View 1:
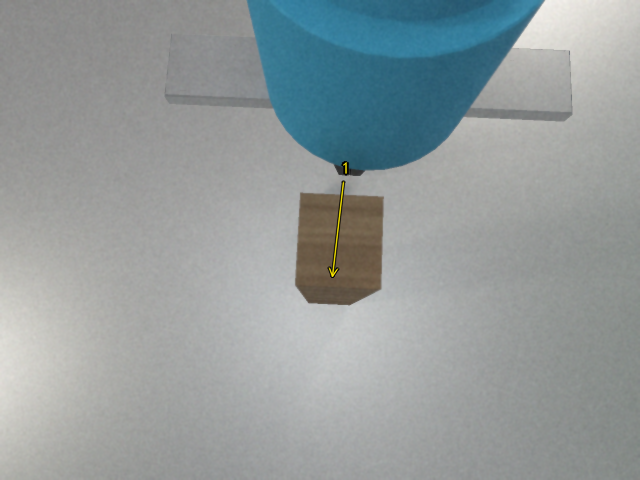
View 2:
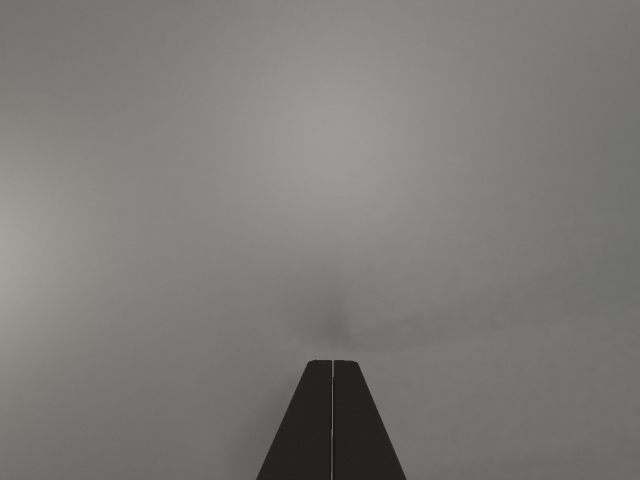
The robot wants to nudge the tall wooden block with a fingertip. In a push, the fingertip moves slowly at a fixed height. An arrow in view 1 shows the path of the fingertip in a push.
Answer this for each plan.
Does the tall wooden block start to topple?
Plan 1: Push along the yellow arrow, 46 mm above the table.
Yes
